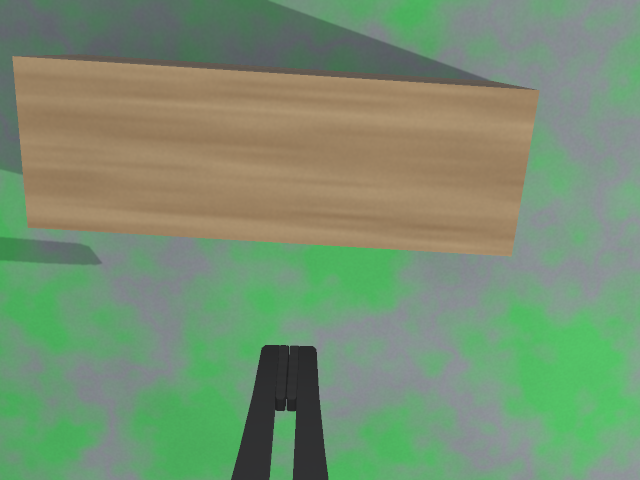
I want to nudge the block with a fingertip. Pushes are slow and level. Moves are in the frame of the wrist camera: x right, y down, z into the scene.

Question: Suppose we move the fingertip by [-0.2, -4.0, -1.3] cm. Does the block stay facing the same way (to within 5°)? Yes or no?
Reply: Yes

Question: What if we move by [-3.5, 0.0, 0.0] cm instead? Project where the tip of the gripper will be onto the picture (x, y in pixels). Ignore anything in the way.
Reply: [134, 351]

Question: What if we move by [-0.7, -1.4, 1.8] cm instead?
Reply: [267, 282]

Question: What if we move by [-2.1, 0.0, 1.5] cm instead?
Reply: [207, 339]
